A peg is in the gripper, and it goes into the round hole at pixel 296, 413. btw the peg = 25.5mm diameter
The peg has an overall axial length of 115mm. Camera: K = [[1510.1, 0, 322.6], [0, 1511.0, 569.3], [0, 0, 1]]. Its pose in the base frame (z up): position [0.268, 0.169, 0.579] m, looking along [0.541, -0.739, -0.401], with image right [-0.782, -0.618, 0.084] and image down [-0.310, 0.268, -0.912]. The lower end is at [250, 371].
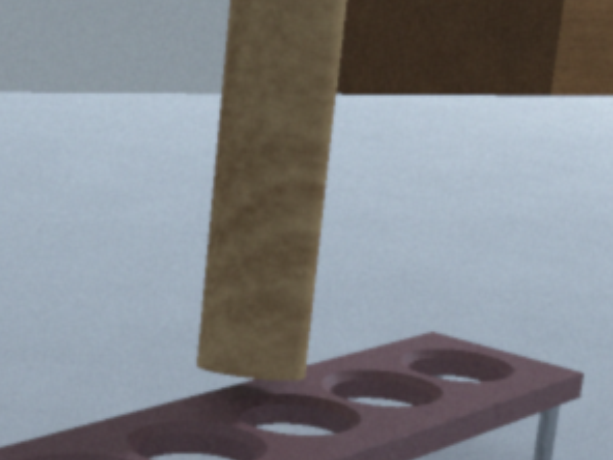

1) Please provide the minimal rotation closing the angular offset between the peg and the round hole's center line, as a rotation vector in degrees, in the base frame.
[-8, -4, 0]
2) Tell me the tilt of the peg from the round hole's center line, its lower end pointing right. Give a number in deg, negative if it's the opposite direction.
-2
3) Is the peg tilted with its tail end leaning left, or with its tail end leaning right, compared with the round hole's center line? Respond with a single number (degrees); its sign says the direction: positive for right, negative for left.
2
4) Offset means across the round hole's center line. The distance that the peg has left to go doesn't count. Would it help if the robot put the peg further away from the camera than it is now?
No
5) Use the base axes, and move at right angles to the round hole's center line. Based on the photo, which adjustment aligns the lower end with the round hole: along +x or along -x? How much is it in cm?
1.61 cm -x
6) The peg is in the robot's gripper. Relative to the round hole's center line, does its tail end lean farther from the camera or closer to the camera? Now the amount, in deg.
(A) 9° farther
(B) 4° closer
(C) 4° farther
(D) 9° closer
A
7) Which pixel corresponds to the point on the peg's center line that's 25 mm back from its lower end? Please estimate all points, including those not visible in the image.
[261, 262]
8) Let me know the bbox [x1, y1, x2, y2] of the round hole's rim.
[239, 396, 352, 432]
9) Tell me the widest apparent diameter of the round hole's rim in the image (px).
113
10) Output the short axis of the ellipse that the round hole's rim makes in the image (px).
35
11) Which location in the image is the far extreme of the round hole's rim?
[296, 396]
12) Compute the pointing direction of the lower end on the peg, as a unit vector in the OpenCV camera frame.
[-0.11, 0.96, 0.25]
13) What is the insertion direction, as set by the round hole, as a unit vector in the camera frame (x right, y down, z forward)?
[-0.08, 0.91, 0.40]
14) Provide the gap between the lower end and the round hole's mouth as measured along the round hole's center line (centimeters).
0.57
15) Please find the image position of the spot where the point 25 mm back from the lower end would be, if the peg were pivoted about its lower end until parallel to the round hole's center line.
[258, 265]
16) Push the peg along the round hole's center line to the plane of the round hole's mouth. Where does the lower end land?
[249, 394]
